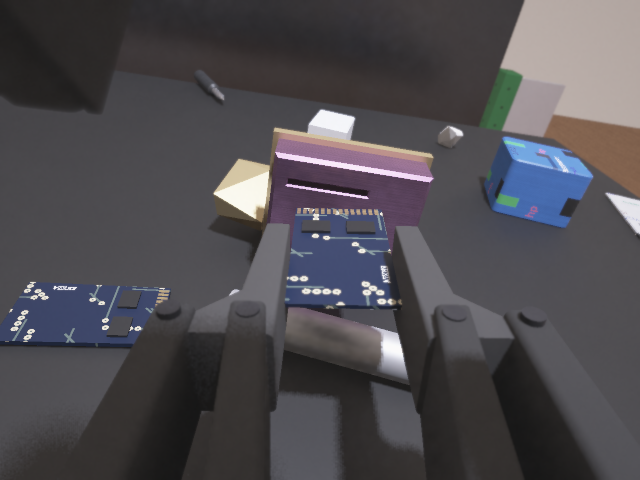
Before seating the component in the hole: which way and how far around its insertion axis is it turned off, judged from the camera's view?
counterclockwise 9°
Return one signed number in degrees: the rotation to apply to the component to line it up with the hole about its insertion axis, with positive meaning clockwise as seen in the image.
9
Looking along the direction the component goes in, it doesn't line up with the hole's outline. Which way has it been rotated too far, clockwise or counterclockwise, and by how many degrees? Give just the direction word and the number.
counterclockwise 9
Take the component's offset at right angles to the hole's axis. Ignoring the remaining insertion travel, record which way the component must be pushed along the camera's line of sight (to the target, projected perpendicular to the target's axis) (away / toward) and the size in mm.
Toward, 2 mm
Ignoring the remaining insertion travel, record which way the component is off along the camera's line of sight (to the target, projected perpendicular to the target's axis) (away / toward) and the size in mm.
Away, 2 mm
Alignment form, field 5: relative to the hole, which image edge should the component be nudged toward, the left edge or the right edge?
Left edge
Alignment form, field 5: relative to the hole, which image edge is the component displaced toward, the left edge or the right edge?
Right edge
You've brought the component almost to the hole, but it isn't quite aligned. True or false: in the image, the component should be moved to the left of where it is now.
True
